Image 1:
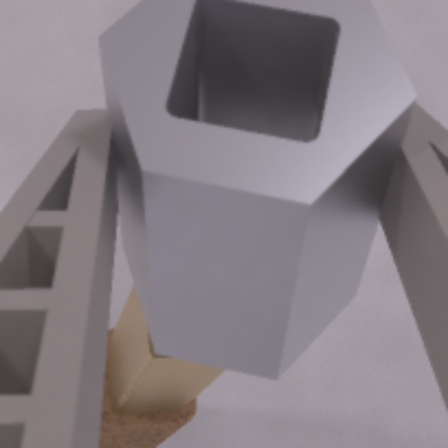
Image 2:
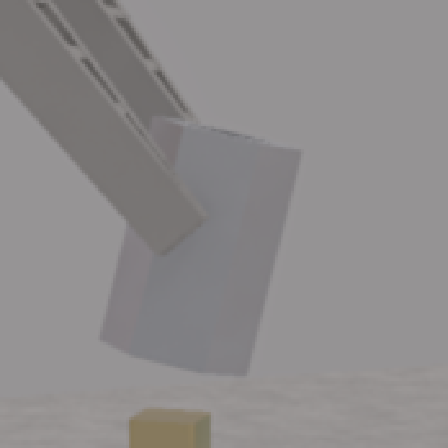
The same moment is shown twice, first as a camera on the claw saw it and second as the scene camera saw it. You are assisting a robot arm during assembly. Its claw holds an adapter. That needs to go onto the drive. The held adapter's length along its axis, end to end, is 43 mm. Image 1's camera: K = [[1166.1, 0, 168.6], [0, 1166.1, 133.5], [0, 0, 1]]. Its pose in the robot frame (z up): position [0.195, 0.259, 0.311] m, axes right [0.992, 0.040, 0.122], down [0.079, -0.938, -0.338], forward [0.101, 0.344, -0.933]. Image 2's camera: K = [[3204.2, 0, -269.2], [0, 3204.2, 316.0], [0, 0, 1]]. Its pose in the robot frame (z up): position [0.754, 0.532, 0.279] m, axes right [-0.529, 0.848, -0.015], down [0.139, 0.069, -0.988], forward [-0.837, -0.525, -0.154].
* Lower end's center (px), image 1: (237, 271)
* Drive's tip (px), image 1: (196, 304)
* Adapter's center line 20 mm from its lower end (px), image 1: (244, 191)
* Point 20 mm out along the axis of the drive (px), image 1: (222, 267)
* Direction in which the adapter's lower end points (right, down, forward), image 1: [0.02, 0.51, 0.86]
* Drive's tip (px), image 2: (170, 415)
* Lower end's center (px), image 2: (172, 359)
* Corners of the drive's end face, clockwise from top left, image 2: (126, 419), (147, 407), (212, 411), (193, 423)
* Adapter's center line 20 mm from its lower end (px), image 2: (198, 254)
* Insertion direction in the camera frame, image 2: [0.02, 0.99, 0.15]
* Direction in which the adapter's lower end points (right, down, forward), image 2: [-0.22, 0.97, 0.13]
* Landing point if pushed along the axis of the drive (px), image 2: (171, 419)
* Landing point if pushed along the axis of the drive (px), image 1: (221, 291)

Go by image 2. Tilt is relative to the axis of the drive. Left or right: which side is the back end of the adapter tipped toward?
Right

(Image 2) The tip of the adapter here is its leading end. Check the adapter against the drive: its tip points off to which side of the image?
Left

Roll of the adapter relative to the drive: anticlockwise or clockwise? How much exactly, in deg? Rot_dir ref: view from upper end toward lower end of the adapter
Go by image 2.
Clockwise, 19.1°

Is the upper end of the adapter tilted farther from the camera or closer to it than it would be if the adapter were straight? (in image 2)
farther

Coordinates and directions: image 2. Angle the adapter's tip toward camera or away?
away

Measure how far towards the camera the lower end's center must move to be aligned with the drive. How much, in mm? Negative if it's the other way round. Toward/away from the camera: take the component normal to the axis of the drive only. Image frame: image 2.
-3.7

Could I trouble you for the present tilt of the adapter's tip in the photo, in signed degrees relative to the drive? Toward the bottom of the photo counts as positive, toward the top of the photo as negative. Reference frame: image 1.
+11.0°

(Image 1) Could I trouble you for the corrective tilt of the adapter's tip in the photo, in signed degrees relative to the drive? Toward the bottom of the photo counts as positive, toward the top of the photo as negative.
-11.0°
